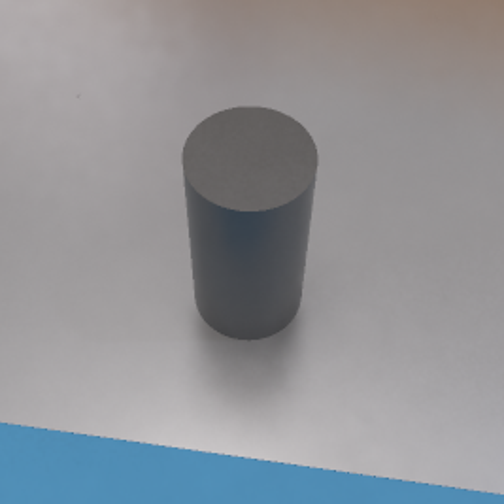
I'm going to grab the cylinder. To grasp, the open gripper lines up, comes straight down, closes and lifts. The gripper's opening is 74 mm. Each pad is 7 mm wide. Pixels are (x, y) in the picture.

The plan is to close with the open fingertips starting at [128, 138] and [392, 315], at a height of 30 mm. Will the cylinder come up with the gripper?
Yes.
